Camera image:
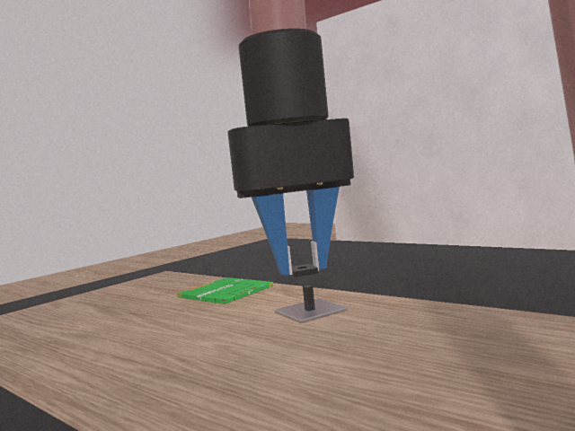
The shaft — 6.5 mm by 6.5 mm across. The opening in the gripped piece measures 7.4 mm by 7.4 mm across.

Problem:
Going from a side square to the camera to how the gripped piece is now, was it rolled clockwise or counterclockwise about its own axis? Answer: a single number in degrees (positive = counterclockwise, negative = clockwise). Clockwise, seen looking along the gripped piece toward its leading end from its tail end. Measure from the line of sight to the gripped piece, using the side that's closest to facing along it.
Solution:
15
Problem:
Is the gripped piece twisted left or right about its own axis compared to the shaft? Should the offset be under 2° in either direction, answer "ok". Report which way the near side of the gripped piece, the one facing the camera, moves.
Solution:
Left
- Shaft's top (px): [307, 286]
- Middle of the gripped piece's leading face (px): [302, 273]
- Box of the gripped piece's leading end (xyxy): [287, 269, 318, 277]
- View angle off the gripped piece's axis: 78°
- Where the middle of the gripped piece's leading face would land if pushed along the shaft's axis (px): [304, 286]
